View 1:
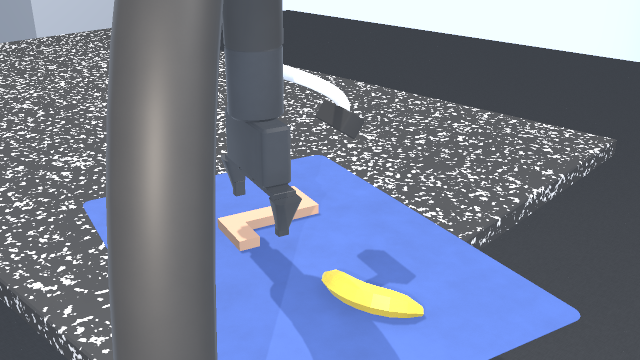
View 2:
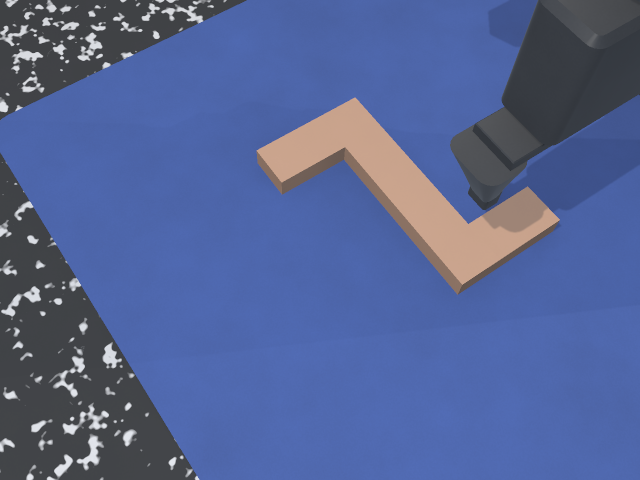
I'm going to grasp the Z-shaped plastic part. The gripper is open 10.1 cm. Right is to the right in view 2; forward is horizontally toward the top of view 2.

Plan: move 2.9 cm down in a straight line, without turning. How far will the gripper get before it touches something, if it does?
All the way
